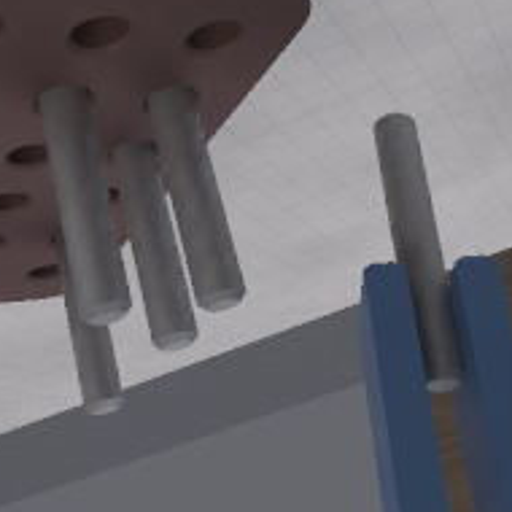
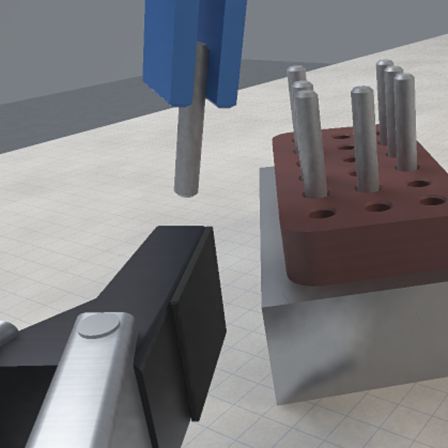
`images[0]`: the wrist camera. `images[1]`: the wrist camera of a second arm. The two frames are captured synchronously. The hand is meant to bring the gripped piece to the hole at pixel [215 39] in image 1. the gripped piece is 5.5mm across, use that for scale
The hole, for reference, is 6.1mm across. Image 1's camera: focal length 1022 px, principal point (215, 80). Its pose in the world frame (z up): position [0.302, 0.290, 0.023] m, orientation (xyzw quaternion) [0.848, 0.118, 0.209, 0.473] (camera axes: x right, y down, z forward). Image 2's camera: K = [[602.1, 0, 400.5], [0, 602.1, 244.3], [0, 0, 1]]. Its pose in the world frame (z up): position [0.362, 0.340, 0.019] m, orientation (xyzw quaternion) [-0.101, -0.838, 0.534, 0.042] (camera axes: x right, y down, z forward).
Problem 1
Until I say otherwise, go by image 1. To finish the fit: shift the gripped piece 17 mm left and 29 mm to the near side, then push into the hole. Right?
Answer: No. Tilt the gripped piece's tail end 9° right and 12° to the far side, pivoting on its tip. Then make that move, and slide it straight in.
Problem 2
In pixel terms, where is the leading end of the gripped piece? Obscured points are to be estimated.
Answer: (393, 120)
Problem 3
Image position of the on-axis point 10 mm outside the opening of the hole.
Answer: (238, 119)
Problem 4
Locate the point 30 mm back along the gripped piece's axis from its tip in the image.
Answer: (433, 337)
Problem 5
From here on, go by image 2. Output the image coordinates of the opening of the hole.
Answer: (321, 212)
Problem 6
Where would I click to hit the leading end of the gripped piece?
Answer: (185, 194)
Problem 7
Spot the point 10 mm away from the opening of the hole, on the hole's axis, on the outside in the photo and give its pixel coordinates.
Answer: (317, 171)
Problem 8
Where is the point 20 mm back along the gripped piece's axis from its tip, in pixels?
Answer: (191, 113)
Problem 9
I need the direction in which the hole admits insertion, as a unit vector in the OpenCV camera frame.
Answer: [0.04, 0.90, 0.43]
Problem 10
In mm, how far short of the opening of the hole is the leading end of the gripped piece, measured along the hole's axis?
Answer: 4 mm
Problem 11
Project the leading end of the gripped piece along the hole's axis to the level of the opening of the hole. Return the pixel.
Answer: (188, 208)
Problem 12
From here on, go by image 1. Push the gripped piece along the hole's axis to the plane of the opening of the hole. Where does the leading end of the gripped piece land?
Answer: (384, 97)
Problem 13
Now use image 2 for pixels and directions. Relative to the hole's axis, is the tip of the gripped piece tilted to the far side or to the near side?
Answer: far side
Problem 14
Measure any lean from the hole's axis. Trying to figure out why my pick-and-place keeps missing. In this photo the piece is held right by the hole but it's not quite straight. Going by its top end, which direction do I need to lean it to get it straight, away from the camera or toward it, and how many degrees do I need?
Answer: Away from the camera, 5°
